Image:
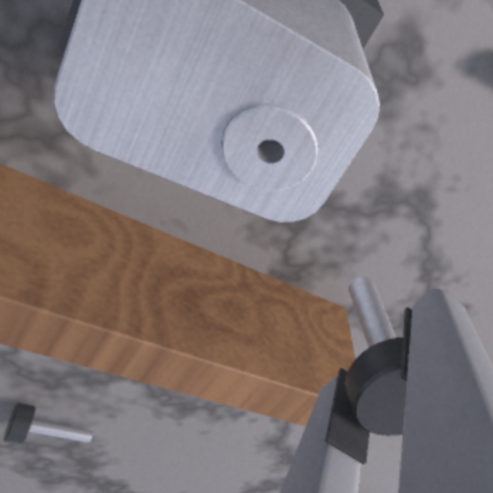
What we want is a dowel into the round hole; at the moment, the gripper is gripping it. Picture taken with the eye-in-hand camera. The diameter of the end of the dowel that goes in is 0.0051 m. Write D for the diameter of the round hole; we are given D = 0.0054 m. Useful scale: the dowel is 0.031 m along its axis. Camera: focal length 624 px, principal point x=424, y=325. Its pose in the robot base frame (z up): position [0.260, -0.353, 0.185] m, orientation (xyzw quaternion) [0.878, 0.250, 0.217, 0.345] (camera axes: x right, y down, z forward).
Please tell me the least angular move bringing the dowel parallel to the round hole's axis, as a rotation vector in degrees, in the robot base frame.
[7, -1, 0]

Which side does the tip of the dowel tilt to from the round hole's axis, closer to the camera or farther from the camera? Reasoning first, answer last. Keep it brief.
Tip at x=361, y=287
30 mm back along its center line: x=403, y=399
If it were straight, that would be at x=388, y=414
The difference has a component of 10.9 px closer to the camera
At about 3.73 px/mm, that's 10.9 / 3.73 = 2.9 mm
Its back end leans asin(2.9 / 30) = 6° that way, so its tip points farther from the camera
Answer: Farther

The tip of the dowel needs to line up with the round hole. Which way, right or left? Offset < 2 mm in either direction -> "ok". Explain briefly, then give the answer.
Tip at x=361, y=287, round hole at x=270, y=151
Gap along the axis ≈ 26.2 mm
Pushed straight in, it lands at x=344, y=207
Its miss has a component of 64.7 px right
Scale that way ≈ 4.85 px/mm
Offset = 64.7 / 4.85 = 13.3 mm
Answer: Left

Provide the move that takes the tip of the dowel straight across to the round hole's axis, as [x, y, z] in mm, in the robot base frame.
[-19.9, 4.3, 0.0]

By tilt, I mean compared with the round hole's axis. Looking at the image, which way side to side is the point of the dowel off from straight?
Left

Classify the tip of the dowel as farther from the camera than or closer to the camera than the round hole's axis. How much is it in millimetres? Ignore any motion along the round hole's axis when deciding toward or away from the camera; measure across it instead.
15.3 mm farther
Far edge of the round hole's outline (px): x=273, y=163
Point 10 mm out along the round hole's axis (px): x=273, y=179
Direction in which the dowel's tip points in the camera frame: [-0.29, -0.63, 0.72]
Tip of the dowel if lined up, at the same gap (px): x=277, y=233
